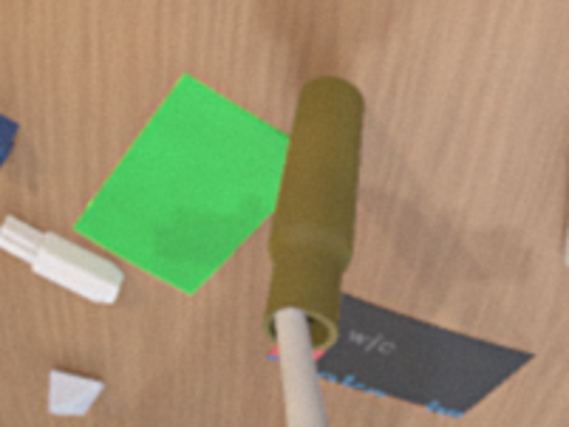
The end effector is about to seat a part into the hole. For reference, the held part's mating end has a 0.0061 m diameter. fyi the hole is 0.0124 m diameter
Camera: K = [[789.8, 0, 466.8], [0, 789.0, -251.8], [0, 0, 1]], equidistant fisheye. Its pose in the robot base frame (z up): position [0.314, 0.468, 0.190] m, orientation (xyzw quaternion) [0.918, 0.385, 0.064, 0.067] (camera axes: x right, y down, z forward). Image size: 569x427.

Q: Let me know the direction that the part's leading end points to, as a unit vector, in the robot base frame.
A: [-0.20, -0.10, -0.98]

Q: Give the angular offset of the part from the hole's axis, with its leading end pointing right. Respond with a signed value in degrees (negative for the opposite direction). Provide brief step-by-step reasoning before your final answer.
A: Leading end at (290, 316)
10 mm back along its center line: (297, 363)
If it were straight, that would be at (283, 361)
The difference has a component of 14.0 px right
At about 6.45 px/mm, that's 14.0 / 6.45 = 2.2 mm
Its rear end leans asin(2.2 / 10) = 13° that way, so its leading end points left
=> -13

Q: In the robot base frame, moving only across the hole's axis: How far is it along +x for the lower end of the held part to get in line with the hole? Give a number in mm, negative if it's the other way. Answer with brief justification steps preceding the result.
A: Move right ≈ 2.0 mm, along [0.83, 0.56, 0.00]
Move farther from the camera ≈ 26.8 mm, along [0.56, -0.83, 0.00]
x: 2.0 × 0.83 + 26.8 × 0.56 = 16.7 mm
=> 16.7

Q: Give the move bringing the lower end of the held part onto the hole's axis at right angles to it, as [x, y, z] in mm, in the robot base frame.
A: [16.8, -21.0, 0.0]

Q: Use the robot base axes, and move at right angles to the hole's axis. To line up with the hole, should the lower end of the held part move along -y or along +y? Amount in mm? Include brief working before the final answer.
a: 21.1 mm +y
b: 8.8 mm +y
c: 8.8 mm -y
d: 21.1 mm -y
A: Move right ≈ 2.0 mm, along [0.83, 0.56, 0.00]
Move farther from the camera ≈ 26.8 mm, along [0.56, -0.83, 0.00]
y: 2.0 × 0.56 + 26.8 × -0.83 = -21.1 mm
=> d

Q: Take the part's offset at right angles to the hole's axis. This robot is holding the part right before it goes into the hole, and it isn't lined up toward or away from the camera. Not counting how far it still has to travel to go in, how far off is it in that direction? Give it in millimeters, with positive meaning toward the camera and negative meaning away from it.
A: +26.8 mm

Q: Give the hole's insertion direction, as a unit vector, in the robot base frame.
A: [0.00, 0.00, -1.00]

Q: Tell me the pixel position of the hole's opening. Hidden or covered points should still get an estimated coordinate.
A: (299, 331)

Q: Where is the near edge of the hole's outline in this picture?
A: (302, 314)

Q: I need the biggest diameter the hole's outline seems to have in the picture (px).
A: 62

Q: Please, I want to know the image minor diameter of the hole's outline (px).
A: 34

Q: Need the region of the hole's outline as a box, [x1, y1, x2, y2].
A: [269, 313, 330, 348]

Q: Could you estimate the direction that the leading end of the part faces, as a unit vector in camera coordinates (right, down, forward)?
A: [-0.27, -0.23, 0.93]

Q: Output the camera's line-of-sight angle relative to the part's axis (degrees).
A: 54

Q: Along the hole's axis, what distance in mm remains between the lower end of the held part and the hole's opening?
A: 17.4 mm

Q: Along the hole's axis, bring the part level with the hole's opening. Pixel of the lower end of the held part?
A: (300, 246)

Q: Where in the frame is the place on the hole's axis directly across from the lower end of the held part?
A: (291, 397)

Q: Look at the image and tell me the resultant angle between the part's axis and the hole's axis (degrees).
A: 13
